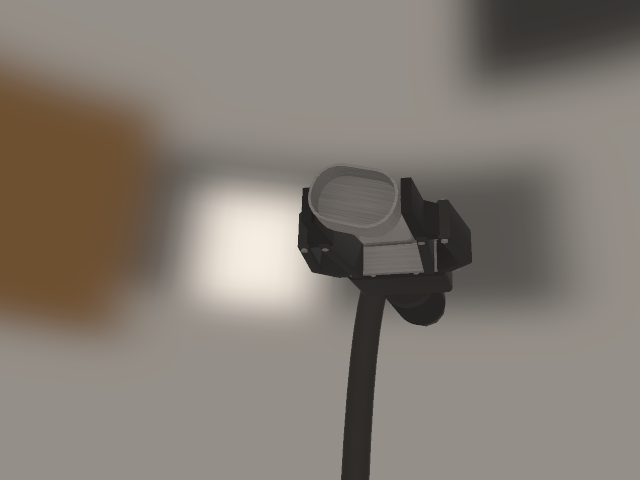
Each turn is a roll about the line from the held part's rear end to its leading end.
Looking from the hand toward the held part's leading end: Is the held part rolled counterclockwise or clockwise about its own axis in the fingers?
counterclockwise

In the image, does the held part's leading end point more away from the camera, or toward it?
toward

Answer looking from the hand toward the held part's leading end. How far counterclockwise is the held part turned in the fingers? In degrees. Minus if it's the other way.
16

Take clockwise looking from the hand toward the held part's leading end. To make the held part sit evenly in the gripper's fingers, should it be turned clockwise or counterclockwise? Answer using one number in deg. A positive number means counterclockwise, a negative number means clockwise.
-16

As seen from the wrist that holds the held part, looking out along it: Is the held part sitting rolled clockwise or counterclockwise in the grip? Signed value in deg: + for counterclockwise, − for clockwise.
16
